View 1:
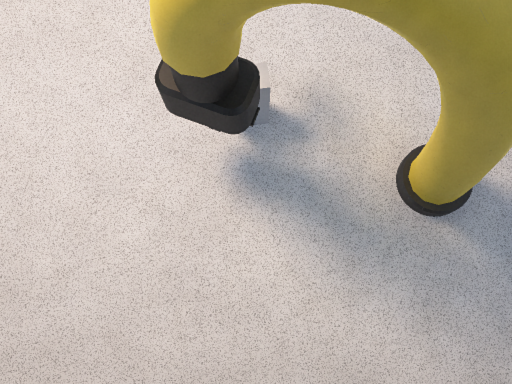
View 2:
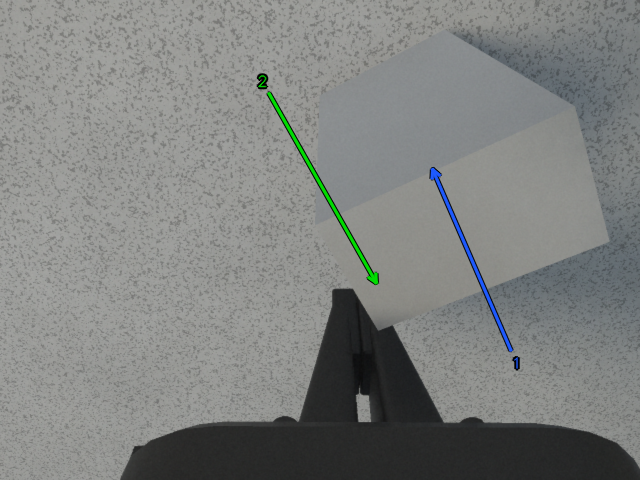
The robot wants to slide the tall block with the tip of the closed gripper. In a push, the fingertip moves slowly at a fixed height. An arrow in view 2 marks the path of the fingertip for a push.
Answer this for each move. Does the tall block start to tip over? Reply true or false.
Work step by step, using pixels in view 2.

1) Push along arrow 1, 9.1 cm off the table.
Center of mass: (418, 145)
Path: (510, 350) to (432, 169)
The push is 9.1 cm up, and the edge of the base is 1.5 cm past the center of mass.
Tipping takes table friction over about 0.2, and most tables have more.
Answer: true
